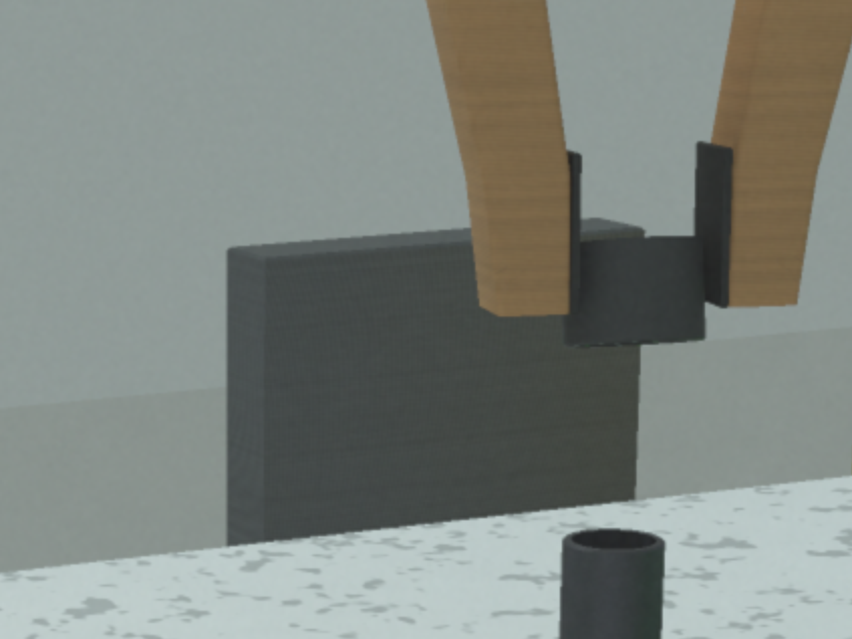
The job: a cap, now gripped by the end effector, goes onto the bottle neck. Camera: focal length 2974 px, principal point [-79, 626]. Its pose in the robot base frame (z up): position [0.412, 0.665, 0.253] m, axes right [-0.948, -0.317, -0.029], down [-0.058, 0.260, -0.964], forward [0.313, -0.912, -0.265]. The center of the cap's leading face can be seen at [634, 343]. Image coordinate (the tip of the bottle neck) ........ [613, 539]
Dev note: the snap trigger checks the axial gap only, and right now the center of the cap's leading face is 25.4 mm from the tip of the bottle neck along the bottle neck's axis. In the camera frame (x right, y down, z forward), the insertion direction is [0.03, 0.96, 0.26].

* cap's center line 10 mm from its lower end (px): [631, 263]
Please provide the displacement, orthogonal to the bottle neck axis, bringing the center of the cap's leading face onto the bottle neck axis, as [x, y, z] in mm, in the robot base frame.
[1.8, -0.9, 0.0]
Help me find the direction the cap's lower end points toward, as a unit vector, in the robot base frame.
[-0.08, 0.19, -0.98]
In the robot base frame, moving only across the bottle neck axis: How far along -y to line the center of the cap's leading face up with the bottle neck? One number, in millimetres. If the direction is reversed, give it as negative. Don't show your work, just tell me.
0.9
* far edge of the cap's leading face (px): [634, 345]
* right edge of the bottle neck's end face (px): [665, 541]
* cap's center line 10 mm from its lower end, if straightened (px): [636, 263]
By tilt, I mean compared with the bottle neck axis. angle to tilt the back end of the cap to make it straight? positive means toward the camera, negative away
+11.5°
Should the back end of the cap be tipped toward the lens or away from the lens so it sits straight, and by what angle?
Toward the lens, 11.5°
